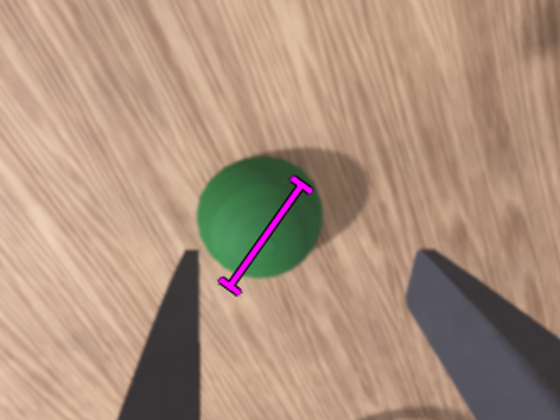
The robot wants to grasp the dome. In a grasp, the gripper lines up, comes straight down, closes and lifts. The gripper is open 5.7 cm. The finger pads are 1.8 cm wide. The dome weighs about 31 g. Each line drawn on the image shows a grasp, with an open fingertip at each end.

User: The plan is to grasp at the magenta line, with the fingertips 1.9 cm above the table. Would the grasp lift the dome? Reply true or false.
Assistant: false
